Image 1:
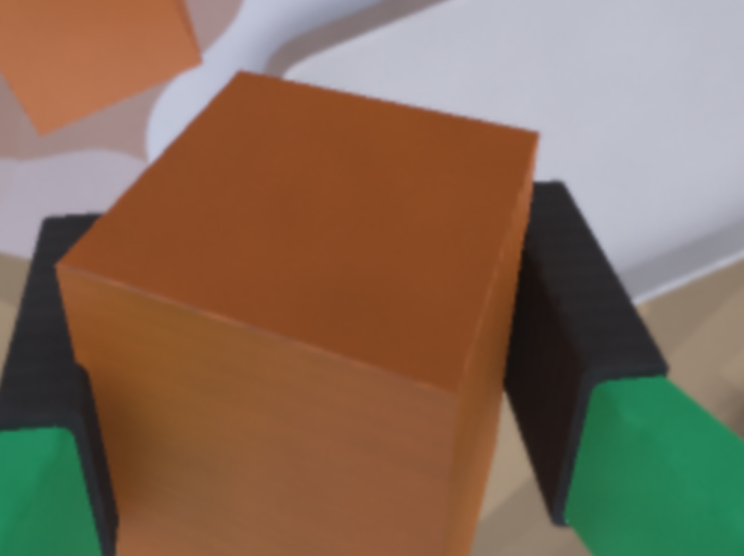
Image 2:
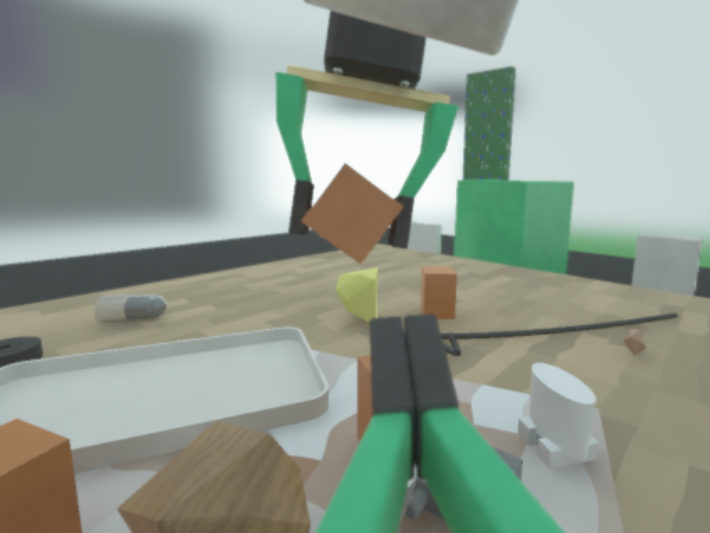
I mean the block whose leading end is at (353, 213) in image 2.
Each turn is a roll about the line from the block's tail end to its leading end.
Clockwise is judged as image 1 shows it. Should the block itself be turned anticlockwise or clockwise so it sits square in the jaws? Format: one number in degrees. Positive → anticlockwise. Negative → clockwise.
28
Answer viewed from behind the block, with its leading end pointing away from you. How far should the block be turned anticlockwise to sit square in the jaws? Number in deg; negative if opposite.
-28
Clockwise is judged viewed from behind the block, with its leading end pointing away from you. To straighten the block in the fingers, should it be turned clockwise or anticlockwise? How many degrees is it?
Clockwise, 28 degrees
